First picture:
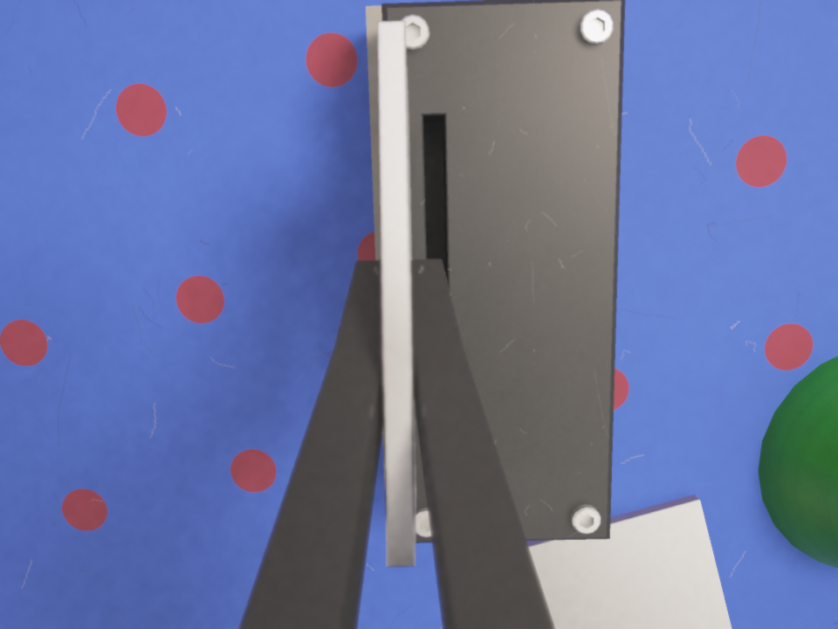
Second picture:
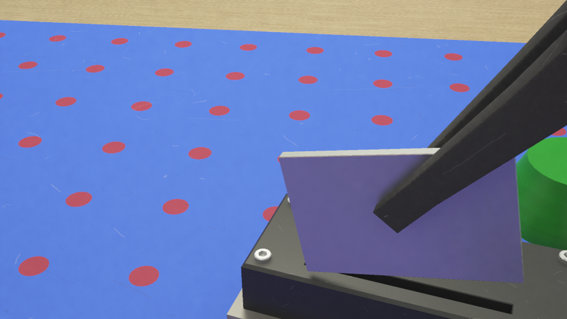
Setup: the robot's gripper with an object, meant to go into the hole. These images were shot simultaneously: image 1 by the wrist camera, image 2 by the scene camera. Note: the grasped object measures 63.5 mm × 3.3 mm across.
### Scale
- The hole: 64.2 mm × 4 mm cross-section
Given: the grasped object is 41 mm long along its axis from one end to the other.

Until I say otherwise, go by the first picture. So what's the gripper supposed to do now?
Swing the object's back end 13.4° down in the image, pivoting on its leading end. Shift the object 6.2 mm right and 1.8 mm up in the image. Then slide it straight in.

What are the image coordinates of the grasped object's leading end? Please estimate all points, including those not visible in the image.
(403, 308)

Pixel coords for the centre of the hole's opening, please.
(437, 289)

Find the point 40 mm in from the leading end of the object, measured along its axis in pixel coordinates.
(396, 289)

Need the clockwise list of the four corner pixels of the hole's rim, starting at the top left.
(422, 115), (444, 114), (451, 449), (431, 449)

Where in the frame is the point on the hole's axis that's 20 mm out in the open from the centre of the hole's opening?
(439, 308)

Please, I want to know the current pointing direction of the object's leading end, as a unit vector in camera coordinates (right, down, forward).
[-0.01, 0.04, 1.00]

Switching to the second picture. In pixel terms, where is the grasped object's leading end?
(409, 273)

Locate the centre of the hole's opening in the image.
(404, 283)

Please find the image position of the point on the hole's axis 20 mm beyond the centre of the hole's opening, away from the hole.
(410, 233)

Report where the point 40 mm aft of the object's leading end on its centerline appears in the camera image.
(389, 154)

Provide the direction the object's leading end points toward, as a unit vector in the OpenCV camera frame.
[0.22, 0.87, 0.44]

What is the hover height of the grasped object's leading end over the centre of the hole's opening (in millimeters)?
10.2 mm

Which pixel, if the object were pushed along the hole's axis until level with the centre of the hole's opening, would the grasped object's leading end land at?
(406, 298)

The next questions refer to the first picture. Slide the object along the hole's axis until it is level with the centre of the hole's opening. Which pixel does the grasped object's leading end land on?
(405, 299)
